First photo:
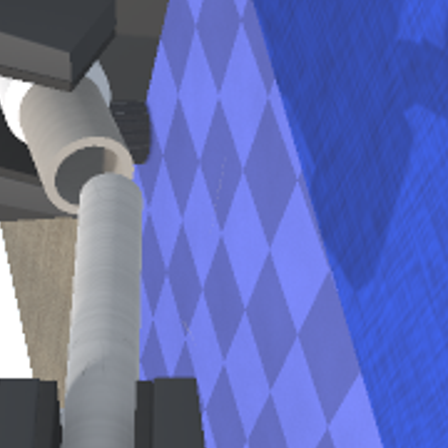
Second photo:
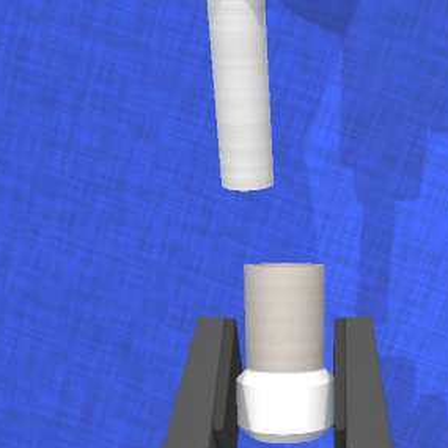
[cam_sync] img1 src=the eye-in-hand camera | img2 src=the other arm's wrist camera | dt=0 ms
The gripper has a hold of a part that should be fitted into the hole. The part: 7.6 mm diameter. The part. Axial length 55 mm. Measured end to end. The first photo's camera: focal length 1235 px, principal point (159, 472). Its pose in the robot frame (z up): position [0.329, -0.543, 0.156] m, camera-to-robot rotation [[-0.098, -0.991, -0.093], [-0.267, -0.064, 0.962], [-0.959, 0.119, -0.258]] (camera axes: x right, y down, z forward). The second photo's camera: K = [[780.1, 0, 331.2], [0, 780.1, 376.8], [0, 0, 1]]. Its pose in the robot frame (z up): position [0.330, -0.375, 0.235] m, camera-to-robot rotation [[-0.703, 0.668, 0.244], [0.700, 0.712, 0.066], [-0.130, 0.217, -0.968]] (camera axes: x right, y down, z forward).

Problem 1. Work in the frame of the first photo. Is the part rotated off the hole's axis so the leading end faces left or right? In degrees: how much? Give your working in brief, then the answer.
Leading end at (111, 199)
30 mm back along its center line: (102, 376)
If it were straight, that would be at (185, 370)
The difference has a component of 78.3 px left
At about 9.49 px/mm, that's 78.3 / 9.49 = 8.3 mm
Its rear end leans asin(8.3 / 30) = 16° that way, so its leading end points right
So: 16° right
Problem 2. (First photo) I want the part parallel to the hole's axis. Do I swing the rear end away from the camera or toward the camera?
Away
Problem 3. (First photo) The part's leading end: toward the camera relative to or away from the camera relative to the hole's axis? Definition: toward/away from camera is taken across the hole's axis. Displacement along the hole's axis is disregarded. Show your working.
The first photo: leading end at (111, 199), hole at (89, 176)
The second photo: leading end at (247, 184), hole at (284, 265)
Let g be the gap along the axis, d the offset away from the first photo's camera, and s the offset to the right in the first photo
s ≈ 1.4 mm
In the first photo it looks 3.4 mm out along the axis: 0.62 g + 0.78 d - 0.01 s = 3.4
In the second photo it looks 11.8 mm out along the axis: 1.0 g + 0.01 d + 0.05 s = 11.8
Solving: g = 11.8 mm, d = -5.0 mm
So: Toward
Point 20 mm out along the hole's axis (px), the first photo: (131, 275)
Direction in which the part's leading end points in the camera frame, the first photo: [0.00, -0.76, 0.65]
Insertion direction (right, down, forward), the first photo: [-0.29, -0.74, 0.61]
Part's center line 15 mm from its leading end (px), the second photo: (240, 75)
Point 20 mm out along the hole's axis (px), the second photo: (282, 125)
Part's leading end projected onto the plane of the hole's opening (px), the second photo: (249, 265)
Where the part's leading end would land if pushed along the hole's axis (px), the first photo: (86, 143)
